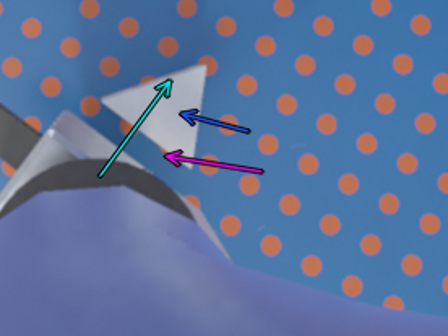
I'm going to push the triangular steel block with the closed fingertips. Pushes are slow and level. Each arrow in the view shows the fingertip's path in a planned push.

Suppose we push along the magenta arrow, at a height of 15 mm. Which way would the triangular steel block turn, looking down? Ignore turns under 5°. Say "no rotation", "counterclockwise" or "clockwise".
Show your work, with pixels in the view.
The push goes from [261, 171] to [166, 156].
In the view, it goes mostly left.
The center of mass is at [163, 109].
The push's line passes below the center of mass.
Pushing left, below the center of mass, turns it clockwise.
Answer: clockwise
